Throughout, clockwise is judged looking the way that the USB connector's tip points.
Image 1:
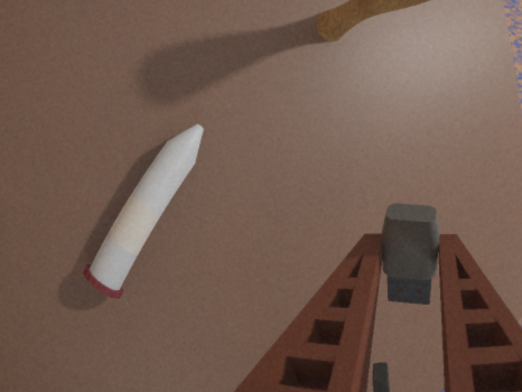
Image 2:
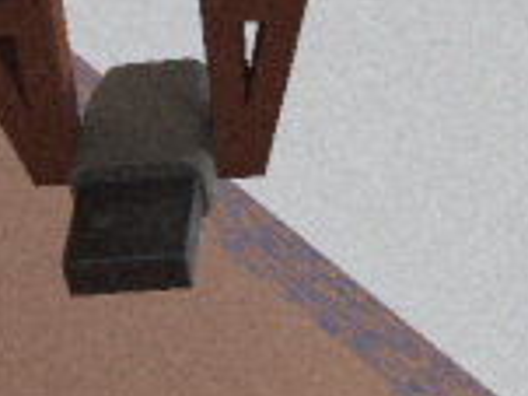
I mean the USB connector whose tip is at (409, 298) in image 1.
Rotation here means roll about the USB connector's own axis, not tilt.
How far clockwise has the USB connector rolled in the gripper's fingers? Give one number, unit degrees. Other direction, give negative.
4
